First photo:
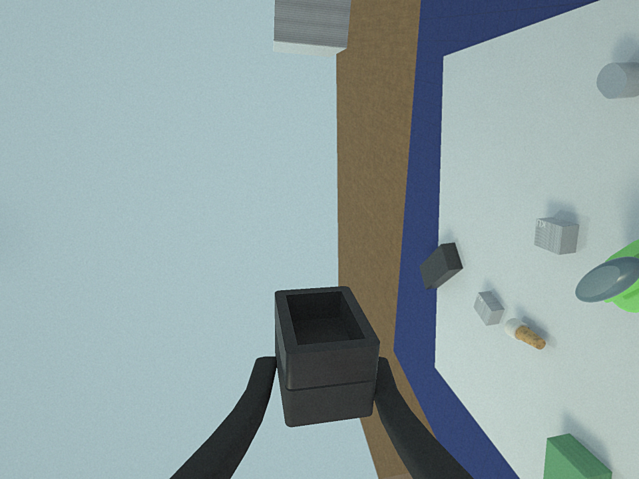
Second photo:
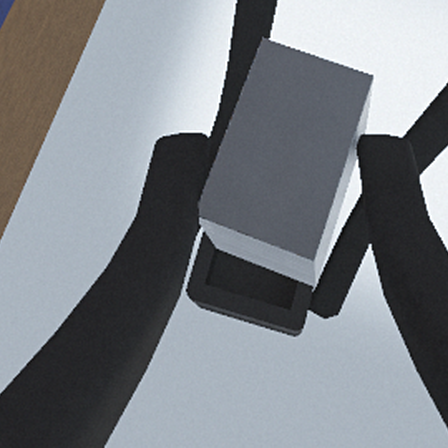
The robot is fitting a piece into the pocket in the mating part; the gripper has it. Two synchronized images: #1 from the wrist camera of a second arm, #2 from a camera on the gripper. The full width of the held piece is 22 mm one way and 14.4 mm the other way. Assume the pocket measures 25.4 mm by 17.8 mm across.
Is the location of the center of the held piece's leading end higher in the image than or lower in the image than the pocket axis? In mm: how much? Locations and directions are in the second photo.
3 mm lower
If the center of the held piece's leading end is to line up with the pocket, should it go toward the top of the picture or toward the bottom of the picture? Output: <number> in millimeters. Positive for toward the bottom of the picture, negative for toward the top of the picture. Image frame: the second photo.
-3
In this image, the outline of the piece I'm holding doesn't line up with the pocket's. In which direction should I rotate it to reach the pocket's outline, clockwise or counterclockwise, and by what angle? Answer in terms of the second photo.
Counterclockwise, 5°.
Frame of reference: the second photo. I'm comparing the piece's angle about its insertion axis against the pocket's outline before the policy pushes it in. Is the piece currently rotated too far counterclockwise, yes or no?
No.
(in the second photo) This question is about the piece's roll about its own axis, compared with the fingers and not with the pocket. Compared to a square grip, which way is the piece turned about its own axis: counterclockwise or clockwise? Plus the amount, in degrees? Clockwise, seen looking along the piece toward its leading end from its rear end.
20 degrees clockwise
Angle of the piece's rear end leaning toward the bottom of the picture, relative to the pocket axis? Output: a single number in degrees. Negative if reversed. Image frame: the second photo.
-1
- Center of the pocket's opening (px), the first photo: (322, 314)
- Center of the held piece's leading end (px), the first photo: (305, 50)
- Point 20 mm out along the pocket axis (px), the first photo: (324, 249)
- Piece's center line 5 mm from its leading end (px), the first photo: (307, 24)
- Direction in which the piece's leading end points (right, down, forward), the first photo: [-0.08, 0.93, 0.35]
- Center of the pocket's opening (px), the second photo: (265, 231)
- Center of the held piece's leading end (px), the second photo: (293, 188)
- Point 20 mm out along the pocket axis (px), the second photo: (263, 215)
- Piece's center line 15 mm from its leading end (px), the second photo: (290, 165)
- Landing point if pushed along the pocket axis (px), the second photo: (289, 249)
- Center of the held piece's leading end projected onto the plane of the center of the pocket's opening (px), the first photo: (301, 312)
